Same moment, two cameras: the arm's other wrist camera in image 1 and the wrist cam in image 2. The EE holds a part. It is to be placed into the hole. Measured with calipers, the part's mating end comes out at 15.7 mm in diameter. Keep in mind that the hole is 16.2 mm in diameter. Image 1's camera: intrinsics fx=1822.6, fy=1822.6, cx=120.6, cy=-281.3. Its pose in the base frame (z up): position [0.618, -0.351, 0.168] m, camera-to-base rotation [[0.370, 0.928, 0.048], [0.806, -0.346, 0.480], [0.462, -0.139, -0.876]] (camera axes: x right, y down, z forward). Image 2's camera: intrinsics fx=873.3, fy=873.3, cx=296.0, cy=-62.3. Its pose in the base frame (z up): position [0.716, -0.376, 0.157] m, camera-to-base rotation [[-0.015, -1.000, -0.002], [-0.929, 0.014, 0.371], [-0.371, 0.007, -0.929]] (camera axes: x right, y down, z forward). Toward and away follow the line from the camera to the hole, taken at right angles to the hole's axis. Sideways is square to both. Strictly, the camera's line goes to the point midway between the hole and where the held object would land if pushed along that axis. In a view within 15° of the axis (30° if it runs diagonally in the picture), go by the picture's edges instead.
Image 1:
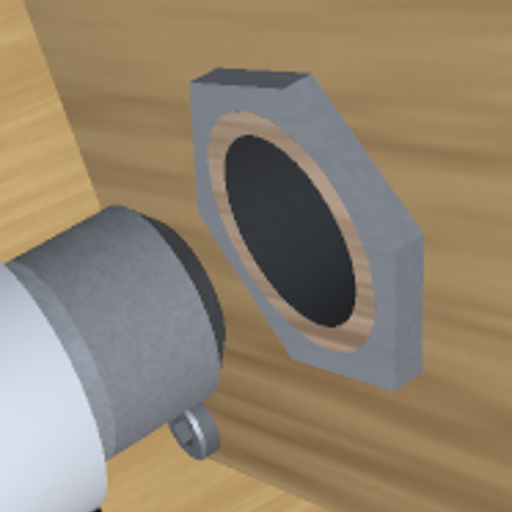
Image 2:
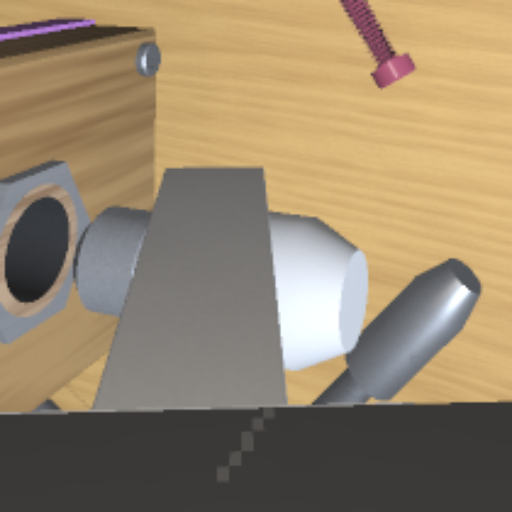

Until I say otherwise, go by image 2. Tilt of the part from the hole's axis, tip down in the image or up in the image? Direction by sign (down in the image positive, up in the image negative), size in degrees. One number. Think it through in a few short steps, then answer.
Tip at (93, 255)
30 mm back along its center line: (269, 285)
If it were straight, that would be at (268, 286)
The difference has a component of 1.1 px up in the image
At about 7.44 px/mm, that's 1.1 / 7.44 = 0.1 mm
Its rear end leans asin(0.1 / 30) = 0° that way
So: 0
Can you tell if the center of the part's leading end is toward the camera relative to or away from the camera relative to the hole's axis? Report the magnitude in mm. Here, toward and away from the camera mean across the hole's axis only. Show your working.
Image 2: tip at (93, 255), hole at (38, 248)
Image 1: tip at (181, 286), hole at (287, 230)
Let g be the gap along the axis, d the offset away from image 2's camera, and s the offset downward in image 2
s ≈ -0.4 mm
In image 2 it looks 8.5 mm out along the axis: 0.81 g + 0.58 d = 8.5
In image 1 it looks -0.4 mm across the axis (down is positive): -0.71 d - 0.71 s = -0.4
Solving: g = 9.8 mm, d = 1.0 mm
So: away, 1.0 mm
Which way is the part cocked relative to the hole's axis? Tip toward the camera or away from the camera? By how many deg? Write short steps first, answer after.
If it were straight, the part would be seen about 58° from end-on
It's seen about 58° from end-on
Its rear end leans 58 - 58 = 0°
So: 0°
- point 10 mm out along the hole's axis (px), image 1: (186, 290)
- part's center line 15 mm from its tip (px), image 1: (15, 383)
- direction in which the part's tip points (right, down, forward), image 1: [0.82, -0.32, 0.47]
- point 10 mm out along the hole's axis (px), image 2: (91, 258)
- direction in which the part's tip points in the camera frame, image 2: [-0.93, -0.01, 0.36]
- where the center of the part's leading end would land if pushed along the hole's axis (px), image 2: (43, 247)
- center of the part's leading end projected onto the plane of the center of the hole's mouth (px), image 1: (279, 228)
